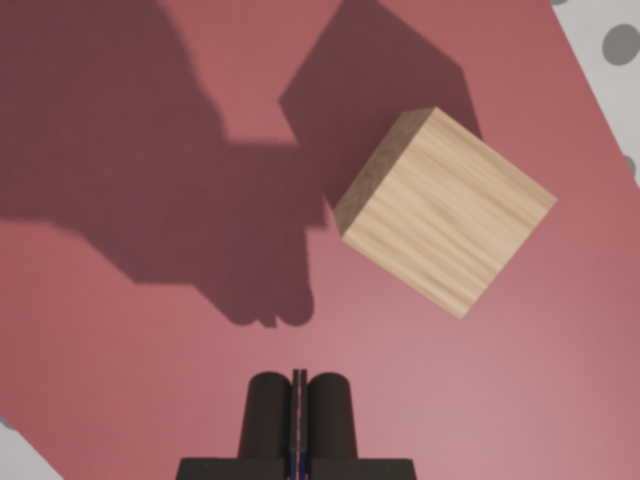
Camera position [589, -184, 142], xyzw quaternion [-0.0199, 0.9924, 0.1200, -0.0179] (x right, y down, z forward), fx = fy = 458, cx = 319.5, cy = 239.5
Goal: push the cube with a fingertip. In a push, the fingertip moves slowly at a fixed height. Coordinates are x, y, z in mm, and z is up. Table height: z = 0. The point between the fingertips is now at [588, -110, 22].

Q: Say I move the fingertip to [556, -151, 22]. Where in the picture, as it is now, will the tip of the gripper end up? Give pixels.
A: [423, 253]

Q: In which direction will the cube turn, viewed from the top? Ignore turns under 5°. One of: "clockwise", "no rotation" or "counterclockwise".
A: counterclockwise
